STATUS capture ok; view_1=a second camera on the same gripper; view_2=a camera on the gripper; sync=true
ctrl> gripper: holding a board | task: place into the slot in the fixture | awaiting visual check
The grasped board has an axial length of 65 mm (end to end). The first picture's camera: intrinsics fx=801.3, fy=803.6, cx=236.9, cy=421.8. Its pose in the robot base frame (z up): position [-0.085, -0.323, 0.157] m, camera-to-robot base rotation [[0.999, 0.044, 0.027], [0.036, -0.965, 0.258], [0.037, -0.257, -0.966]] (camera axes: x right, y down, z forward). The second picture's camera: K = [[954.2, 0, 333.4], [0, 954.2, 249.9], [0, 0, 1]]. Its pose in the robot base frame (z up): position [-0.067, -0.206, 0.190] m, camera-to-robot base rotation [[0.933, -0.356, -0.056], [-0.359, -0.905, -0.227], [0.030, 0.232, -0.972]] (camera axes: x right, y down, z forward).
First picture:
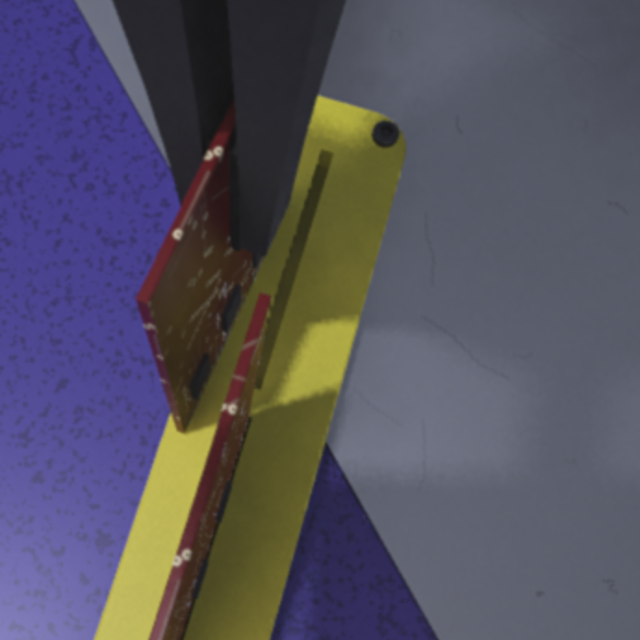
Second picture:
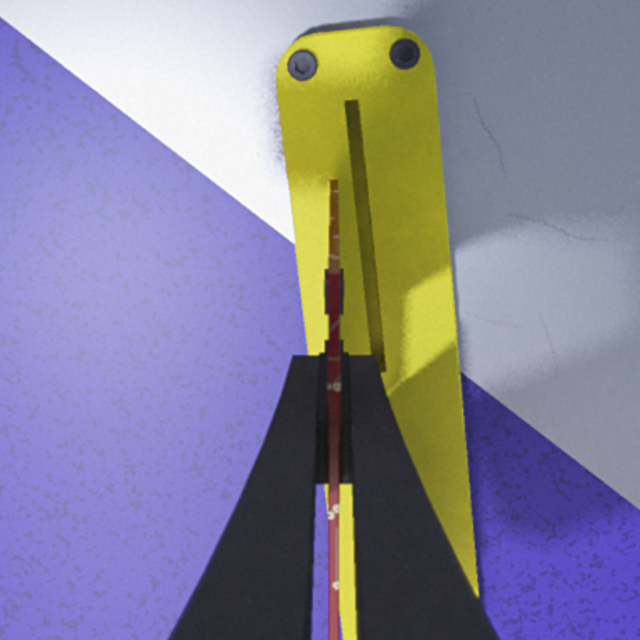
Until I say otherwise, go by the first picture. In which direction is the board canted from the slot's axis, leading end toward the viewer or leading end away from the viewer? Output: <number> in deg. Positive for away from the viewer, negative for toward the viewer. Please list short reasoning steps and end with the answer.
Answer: Leading end at (235, 311)
50 mm back along its center line: (235, 174)
If it were straight, that would be at (248, 171)
The difference has a component of 5.8 px toward the viewer
At about 6.38 px/mm, that's 5.8 / 6.38 = 0.9 mm
Its tail end leans asin(0.9 / 50) = 1° that way, so its leading end points away from the viewer
Answer: 1

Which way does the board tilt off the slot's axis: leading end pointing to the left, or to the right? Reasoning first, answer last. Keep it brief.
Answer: Leading end at (235, 311)
50 mm back along its center line: (235, 174)
If it were straight, that would be at (248, 171)
The difference has a component of 12.6 px to the left
At about 7.18 px/mm, that's 12.6 / 7.18 = 1.8 mm
Its tail end leans asin(1.8 / 50) = 2° that way, so its leading end points to the right
Answer: right

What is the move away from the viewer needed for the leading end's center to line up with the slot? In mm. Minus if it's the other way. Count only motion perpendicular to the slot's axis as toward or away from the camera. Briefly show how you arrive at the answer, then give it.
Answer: The first picture: leading end at (235, 311), slot at (292, 264)
The second picture: leading end at (333, 313), slot at (366, 241)
Let g be the gap along the axis, d the offset away from the first picture's camera, and s the offset to the right in the first picture
s ≈ -9.7 mm
In the first picture it looks -11.4 mm out along the axis: 0.45 g + 0.89 d + 0.06 s = -11.4
In the second picture it looks 12.1 mm out along the axis: 0.23 g - 0.97 d + 0.03 s = 12.1
Solving: g = 0.8 mm, d = -12.6 mm
Answer: 12.6

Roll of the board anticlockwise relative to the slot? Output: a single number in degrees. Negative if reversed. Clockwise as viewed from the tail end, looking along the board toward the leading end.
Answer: -6
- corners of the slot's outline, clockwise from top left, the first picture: (321, 149), (334, 152), (260, 390), (246, 385)
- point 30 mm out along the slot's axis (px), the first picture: (310, 184)
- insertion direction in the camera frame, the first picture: [-0.04, 0.26, 0.97]
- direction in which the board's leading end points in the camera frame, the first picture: [0.00, 0.25, 0.97]
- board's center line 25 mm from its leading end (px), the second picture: (333, 359)
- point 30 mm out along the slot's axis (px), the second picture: (377, 281)
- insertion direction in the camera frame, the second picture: [-0.03, -0.23, 0.97]
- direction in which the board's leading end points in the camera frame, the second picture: [0.00, -0.26, 0.97]
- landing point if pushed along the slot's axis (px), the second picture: (333, 312)
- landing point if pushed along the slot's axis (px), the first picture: (235, 313)

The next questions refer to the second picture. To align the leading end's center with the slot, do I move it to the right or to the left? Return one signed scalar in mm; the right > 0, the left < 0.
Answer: 8.8

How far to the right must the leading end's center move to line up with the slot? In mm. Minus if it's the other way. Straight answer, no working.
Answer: 8.8
